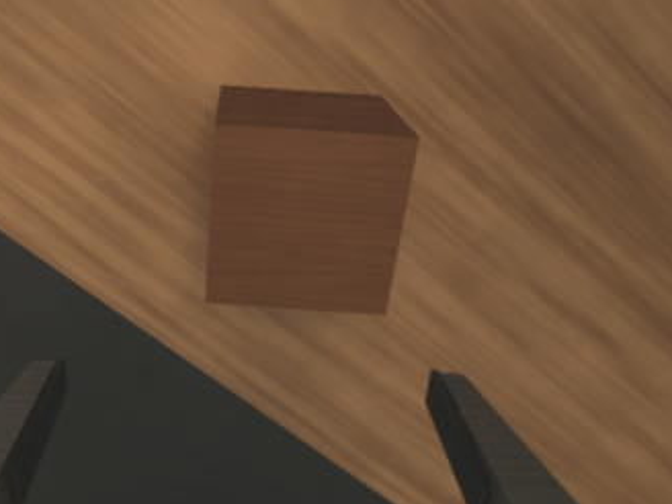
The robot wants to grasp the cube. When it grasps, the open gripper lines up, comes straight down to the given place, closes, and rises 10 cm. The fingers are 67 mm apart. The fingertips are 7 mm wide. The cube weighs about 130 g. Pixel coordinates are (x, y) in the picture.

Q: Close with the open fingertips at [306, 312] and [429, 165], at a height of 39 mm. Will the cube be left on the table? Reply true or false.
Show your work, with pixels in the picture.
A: Way in: clear.
The fingers overlap it by 20 mm from their tips.
They meet a corner or a slope.
That's too steep for friction to hold.
Answer: true
